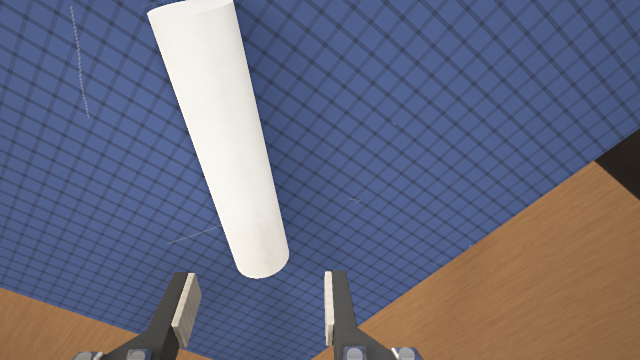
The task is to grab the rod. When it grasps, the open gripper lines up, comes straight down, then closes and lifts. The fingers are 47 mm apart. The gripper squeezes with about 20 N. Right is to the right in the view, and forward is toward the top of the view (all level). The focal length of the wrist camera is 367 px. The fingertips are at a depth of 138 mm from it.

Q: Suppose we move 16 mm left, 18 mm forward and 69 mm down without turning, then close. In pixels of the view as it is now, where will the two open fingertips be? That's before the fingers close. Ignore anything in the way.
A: [193, 148] and [288, 148]

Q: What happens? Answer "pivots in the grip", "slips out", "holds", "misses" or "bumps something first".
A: holds
